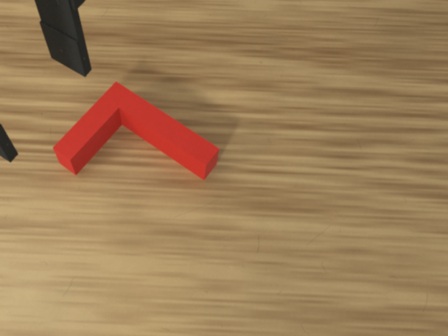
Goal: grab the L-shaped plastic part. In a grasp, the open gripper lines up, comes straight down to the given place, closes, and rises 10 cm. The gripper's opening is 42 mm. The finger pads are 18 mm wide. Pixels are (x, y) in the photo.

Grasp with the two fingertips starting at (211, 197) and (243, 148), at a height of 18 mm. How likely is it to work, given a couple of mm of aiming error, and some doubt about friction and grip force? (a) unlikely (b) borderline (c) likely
a
